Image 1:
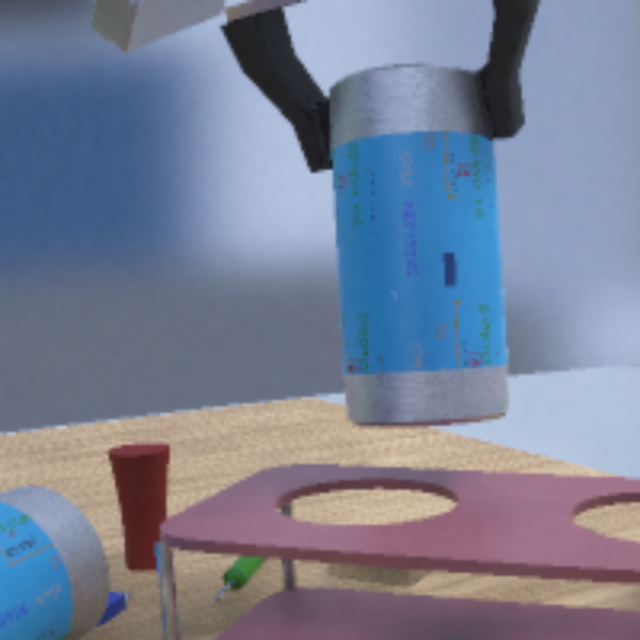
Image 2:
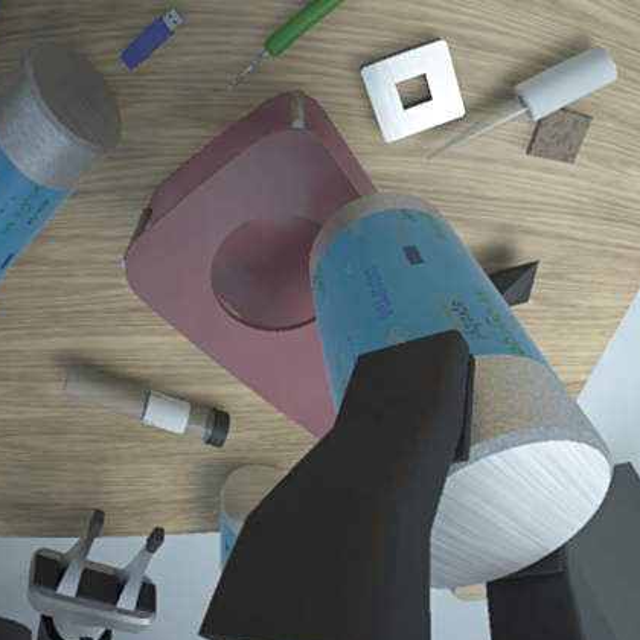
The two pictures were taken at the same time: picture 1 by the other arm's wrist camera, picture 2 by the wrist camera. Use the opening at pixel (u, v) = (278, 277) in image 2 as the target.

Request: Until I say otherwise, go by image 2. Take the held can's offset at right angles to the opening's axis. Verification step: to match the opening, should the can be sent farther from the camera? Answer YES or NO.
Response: YES
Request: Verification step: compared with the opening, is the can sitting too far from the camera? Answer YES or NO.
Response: NO
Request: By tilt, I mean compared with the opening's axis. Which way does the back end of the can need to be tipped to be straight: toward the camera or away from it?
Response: The back end needs to be tipped away from the camera.
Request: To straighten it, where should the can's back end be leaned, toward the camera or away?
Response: It should be leaned away from the camera.
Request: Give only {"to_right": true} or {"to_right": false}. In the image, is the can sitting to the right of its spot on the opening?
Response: {"to_right": true}
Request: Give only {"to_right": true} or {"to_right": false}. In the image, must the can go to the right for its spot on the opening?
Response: {"to_right": false}
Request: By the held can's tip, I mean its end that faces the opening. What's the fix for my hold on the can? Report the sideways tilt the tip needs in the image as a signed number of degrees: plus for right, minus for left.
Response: 2°
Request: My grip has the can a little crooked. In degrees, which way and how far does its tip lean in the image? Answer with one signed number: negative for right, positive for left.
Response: 2°
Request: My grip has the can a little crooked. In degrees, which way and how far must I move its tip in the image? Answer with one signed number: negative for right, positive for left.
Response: -2°
